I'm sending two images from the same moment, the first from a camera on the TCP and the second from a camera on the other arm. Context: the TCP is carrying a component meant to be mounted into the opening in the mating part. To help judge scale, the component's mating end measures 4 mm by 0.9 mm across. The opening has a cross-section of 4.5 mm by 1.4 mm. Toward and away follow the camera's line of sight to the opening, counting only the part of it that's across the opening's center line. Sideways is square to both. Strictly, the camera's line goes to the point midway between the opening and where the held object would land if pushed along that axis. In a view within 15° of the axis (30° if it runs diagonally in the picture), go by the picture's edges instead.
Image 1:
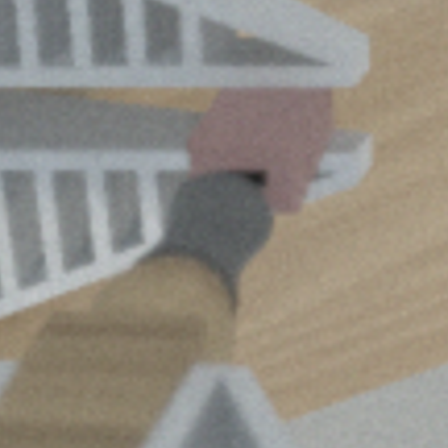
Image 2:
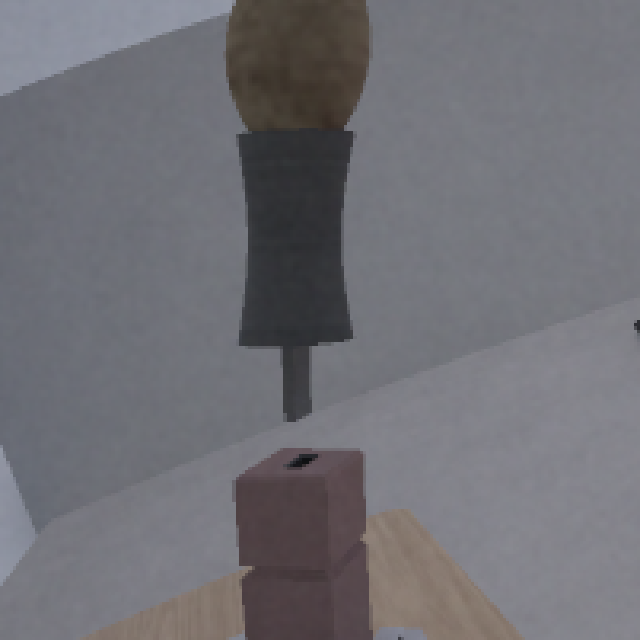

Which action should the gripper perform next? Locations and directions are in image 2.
It's lined up and straight, so guide it straight in.
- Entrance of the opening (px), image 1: (242, 179)
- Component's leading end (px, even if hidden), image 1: (234, 192)
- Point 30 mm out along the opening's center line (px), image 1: (163, 332)
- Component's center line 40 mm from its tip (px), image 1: (116, 422)
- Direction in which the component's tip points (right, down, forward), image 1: [-0.01, -0.46, 0.89]
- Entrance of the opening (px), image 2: (301, 461)
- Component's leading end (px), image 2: (298, 417)
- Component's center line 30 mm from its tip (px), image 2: (299, 17)
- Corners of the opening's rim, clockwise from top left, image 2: (283, 467), (301, 455), (318, 455), (300, 467)
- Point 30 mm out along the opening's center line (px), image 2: (300, 61)
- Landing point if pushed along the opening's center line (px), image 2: (300, 461)
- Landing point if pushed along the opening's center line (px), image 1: (241, 178)
